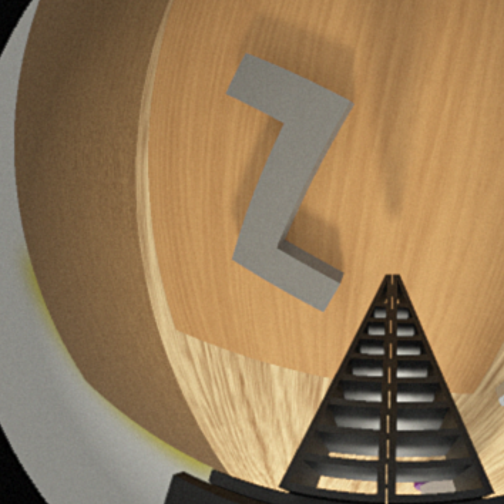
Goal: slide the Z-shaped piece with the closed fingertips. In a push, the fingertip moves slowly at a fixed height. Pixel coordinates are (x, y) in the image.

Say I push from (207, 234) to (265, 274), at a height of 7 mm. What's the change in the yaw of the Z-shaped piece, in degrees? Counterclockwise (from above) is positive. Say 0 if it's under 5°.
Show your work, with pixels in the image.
In the image, it goes mostly right.
The center of mass is at (282, 186).
The push's line passes below the center of mass.
Pushing right, below the center of mass, turns it counterclockwise.
Answer: 17
